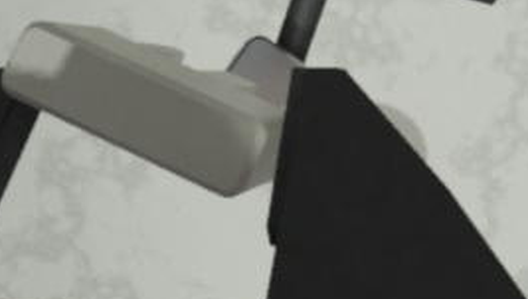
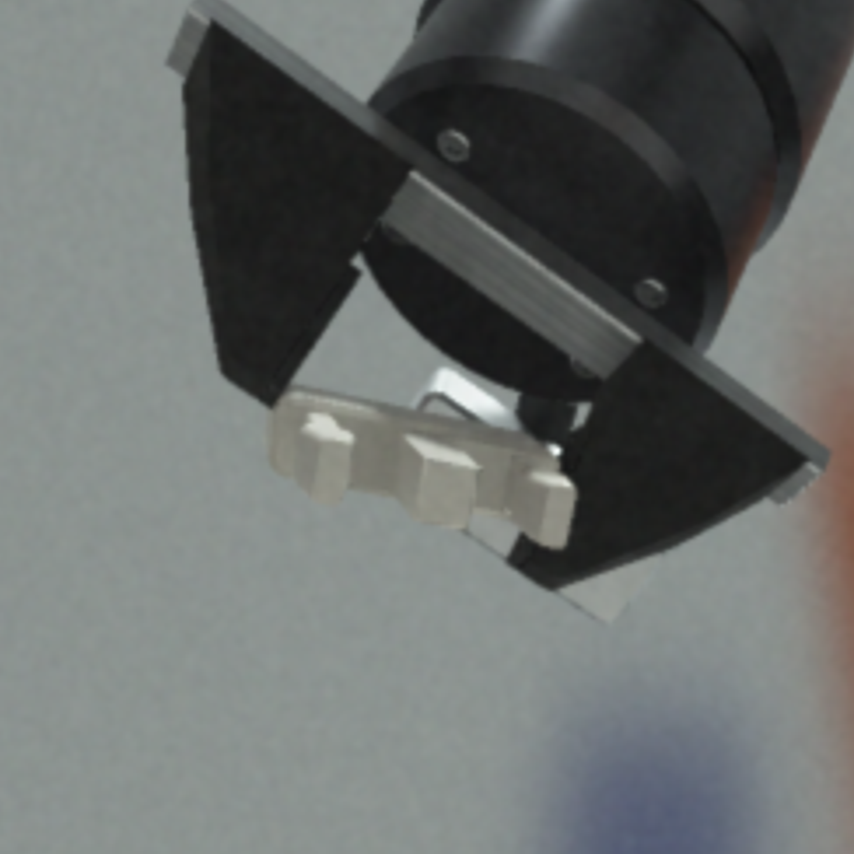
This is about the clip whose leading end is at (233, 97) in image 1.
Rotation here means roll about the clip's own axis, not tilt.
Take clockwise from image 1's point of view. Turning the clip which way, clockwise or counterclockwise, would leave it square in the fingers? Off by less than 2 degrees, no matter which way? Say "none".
Counterclockwise
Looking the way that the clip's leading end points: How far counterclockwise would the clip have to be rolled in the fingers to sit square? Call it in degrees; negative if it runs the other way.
22
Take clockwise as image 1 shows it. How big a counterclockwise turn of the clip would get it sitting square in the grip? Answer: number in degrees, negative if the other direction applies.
22
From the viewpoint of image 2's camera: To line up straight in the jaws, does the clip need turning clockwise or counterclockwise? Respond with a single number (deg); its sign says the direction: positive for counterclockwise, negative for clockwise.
-22
